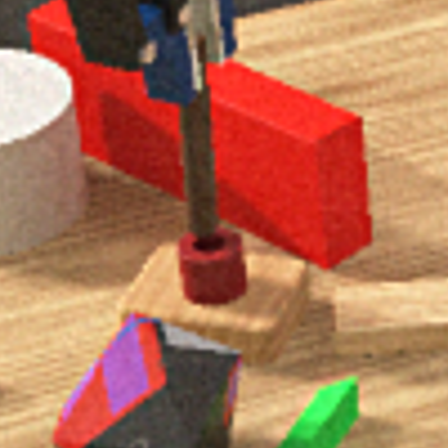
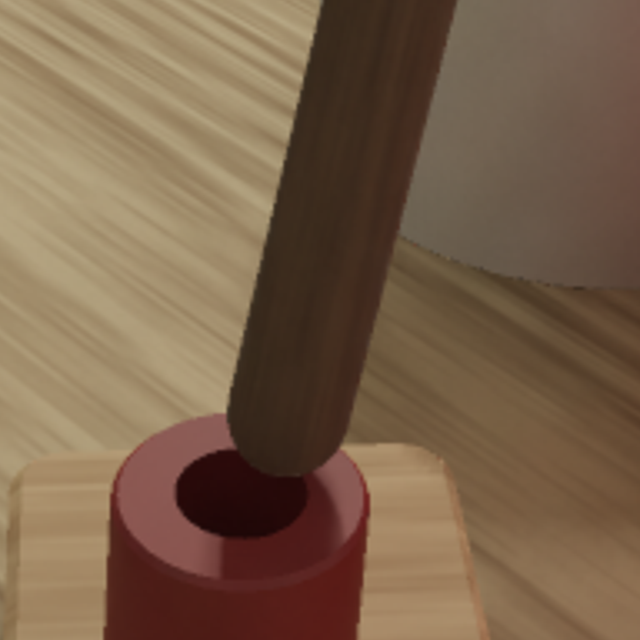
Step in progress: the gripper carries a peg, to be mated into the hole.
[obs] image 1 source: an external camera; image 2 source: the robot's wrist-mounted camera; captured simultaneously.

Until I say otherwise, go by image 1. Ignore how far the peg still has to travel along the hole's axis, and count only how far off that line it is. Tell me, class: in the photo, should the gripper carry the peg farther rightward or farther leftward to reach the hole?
It should carry it farther rightward.
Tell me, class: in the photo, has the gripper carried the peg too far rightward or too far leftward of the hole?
It has carried it too far leftward.
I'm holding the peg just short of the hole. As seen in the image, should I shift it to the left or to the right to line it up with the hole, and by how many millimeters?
To the right, 1 mm
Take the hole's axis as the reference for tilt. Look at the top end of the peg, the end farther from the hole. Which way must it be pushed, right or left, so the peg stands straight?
Left
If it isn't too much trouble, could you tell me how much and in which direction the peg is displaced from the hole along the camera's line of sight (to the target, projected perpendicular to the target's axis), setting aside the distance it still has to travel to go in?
3 mm away from the camera
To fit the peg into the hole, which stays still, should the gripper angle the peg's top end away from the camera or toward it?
Angle the top end 8 degrees toward the camera.
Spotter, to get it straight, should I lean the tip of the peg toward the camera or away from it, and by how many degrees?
Away from the camera, 8°
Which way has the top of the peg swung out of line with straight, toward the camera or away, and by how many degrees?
Away from the camera, 8°
